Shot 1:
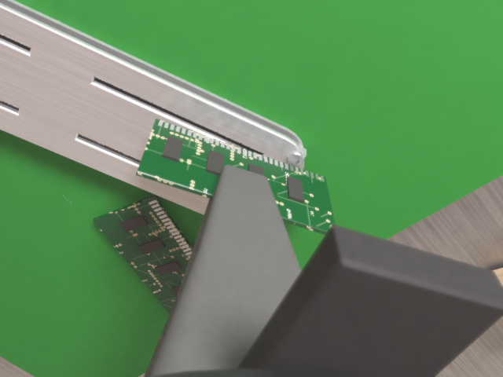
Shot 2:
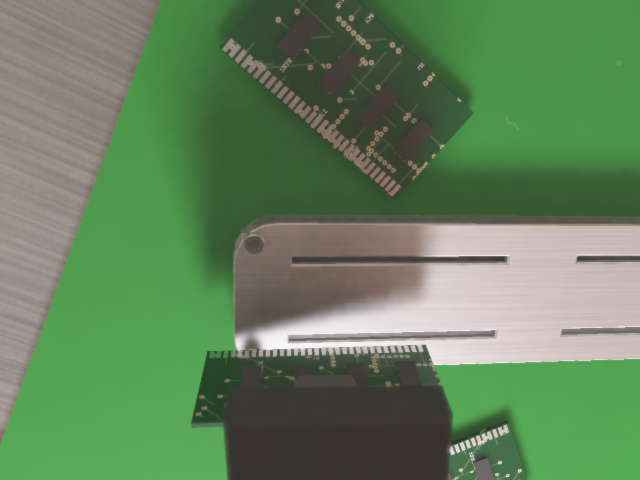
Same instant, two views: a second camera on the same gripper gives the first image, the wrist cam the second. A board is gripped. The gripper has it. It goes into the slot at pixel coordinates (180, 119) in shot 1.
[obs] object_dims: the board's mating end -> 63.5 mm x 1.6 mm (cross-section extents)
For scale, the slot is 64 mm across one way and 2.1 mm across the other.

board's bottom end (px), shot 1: (243, 150)
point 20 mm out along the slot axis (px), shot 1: (167, 148)
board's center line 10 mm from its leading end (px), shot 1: (242, 165)
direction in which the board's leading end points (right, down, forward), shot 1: [0.01, -0.58, 0.81]
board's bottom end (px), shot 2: (317, 349)
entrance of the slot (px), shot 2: (394, 336)
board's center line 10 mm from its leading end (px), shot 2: (318, 369)
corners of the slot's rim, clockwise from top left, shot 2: (291, 335), (494, 331), (493, 337), (291, 341)
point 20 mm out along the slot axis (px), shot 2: (413, 372)
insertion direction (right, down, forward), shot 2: [-0.13, -0.35, 0.93]
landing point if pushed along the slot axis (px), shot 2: (315, 342)
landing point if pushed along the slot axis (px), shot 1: (244, 144)

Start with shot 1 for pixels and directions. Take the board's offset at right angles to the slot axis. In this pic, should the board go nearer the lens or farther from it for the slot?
Nearer

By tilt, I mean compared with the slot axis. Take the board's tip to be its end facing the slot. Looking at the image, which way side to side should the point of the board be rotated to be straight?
Right

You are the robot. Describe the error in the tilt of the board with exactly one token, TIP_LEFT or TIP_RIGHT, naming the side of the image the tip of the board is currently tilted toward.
TIP_LEFT

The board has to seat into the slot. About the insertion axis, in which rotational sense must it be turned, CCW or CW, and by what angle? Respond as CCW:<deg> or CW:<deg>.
CW:3

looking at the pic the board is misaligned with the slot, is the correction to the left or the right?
to the left

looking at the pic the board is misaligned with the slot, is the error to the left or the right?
to the right
